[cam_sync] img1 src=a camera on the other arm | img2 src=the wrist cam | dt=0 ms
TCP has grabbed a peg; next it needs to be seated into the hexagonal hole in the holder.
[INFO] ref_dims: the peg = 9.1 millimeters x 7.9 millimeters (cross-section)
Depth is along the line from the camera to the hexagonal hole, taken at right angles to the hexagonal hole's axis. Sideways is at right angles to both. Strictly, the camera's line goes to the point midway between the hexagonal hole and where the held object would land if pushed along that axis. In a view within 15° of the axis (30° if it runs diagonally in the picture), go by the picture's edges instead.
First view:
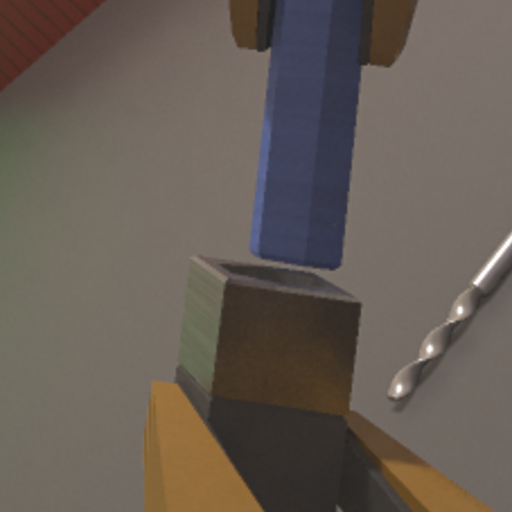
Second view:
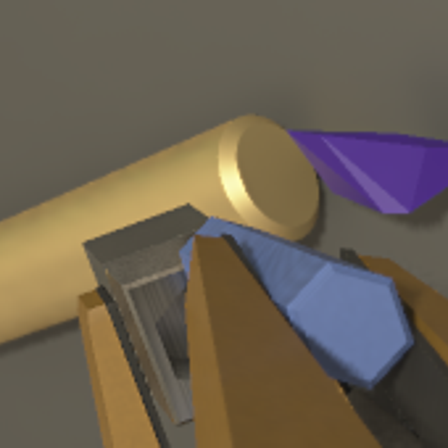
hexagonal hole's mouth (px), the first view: (272, 275)
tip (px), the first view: (293, 263)
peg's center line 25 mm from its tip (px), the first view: (320, 13)
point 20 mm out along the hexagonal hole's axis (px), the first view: (297, 66)
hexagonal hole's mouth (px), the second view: (211, 335)
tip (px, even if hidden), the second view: (225, 263)
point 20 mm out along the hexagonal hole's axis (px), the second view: (268, 390)
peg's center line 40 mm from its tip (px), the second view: (350, 325)
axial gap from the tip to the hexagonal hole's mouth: 0.0007 m
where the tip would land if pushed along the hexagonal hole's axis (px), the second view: (223, 262)
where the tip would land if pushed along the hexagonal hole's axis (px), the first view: (292, 270)
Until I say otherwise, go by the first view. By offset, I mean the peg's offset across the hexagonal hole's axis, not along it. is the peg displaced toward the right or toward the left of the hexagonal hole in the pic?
toward the right
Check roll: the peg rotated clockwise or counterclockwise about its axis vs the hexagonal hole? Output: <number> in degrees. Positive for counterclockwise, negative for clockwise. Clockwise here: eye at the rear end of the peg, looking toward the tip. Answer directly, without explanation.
-5
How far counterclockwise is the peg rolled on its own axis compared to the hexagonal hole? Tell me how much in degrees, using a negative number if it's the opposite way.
-5
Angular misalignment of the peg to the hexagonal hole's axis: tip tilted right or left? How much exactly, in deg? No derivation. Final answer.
right, 1°
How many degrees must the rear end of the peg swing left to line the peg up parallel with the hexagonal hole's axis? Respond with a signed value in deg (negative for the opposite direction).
-1
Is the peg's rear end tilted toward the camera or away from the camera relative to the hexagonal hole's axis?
away
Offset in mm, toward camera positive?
-6.6 mm
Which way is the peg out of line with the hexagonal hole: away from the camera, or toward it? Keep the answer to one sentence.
It is out of line away from the camera.
